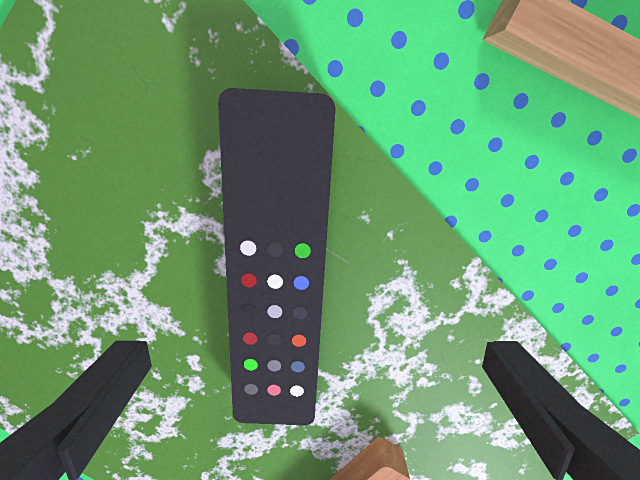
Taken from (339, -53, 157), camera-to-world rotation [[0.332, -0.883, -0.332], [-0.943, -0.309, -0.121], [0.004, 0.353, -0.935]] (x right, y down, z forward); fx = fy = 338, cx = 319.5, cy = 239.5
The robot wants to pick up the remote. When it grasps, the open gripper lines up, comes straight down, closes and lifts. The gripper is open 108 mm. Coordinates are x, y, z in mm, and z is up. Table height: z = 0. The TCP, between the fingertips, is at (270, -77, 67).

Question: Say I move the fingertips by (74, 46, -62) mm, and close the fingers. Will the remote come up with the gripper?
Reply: No.

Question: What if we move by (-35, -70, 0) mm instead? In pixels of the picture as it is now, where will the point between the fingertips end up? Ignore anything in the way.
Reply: (458, 473)

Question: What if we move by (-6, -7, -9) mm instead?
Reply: (330, 356)

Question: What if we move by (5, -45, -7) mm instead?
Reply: (441, 362)

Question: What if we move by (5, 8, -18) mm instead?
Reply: (302, 303)

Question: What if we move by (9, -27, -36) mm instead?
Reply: (385, 297)

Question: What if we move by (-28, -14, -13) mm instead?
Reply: (328, 397)

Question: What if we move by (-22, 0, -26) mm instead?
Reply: (300, 352)
